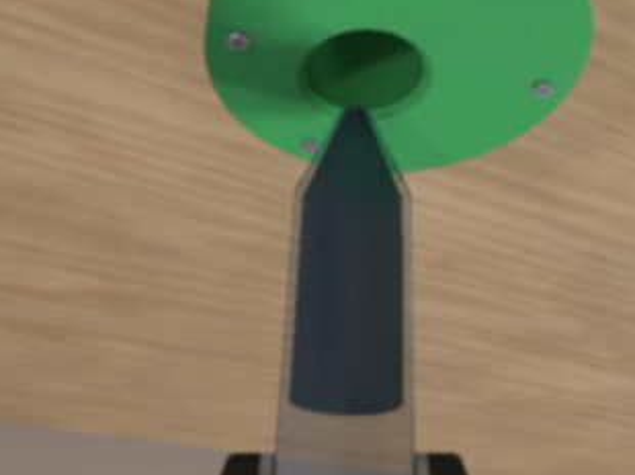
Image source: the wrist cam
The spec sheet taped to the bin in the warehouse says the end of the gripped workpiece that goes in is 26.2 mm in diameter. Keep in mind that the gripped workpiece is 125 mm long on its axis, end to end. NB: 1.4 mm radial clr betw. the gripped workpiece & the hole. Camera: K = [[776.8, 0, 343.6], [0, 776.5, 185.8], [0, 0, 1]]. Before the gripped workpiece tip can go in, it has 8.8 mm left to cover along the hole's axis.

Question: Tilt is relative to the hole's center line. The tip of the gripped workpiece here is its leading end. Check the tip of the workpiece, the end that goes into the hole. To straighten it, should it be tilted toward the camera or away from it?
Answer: Away from it

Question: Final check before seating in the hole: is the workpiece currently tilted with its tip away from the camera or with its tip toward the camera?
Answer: It is tilted with its tip 4° toward the camera.

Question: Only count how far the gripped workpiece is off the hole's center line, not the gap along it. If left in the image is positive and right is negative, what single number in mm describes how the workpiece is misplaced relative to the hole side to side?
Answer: +3 mm

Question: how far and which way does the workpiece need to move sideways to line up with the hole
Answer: 3 mm right

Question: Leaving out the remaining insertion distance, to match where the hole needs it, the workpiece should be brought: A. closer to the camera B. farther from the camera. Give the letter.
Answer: A

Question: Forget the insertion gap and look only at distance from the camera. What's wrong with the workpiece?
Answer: Too far from the camera.

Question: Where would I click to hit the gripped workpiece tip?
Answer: (355, 111)

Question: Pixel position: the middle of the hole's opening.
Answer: (364, 78)

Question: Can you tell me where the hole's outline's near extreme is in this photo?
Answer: (363, 35)

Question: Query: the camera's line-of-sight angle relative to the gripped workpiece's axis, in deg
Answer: 55

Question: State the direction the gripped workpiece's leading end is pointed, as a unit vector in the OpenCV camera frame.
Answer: [0.03, -0.87, 0.50]

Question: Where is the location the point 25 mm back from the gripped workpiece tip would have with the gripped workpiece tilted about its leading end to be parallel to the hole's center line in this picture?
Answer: (358, 199)

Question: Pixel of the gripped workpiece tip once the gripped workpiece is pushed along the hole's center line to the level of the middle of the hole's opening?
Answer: (354, 83)

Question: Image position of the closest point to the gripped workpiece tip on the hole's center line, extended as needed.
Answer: (365, 106)
